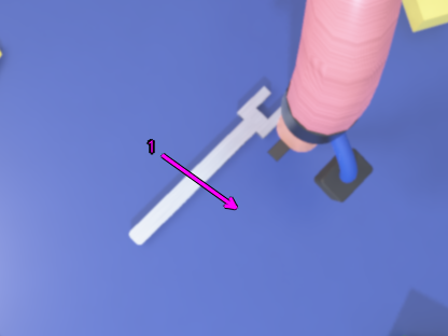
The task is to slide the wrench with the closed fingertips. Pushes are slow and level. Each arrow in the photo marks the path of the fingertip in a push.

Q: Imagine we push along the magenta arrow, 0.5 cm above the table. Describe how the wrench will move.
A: It slides, and turns counterclockwise by about 35° (seen from above).
